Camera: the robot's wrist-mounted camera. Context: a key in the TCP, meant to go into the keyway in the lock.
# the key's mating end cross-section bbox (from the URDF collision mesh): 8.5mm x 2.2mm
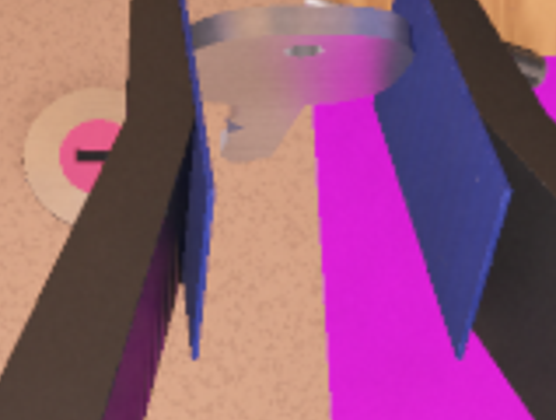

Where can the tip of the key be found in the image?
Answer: x=238, y=154
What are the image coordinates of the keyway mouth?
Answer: x=99, y=156
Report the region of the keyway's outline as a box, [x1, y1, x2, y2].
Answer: [75, 149, 124, 163]
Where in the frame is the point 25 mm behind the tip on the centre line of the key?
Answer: x=265, y=104
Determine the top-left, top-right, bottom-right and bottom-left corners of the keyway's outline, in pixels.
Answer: x=75, y=149, x=124, y=151, x=124, y=163, x=75, y=162
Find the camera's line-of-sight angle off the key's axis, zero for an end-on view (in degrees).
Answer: 16°
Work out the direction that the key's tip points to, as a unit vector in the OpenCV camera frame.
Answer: [0.00, 0.33, 0.94]
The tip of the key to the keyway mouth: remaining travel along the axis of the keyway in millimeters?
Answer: 38.4 mm
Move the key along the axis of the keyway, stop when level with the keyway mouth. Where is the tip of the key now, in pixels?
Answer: x=209, y=242
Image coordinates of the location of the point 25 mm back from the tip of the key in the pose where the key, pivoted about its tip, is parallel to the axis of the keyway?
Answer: x=264, y=77
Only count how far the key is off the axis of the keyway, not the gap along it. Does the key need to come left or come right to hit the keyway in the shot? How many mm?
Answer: Left, 21.4 mm
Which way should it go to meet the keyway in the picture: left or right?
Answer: Left
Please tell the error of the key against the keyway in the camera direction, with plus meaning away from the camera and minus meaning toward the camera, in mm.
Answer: -11.4 mm
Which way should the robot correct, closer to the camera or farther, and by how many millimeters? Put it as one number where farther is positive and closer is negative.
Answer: +11.4 mm
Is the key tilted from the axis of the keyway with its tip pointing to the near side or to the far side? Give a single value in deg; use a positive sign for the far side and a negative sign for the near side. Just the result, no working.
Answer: 8
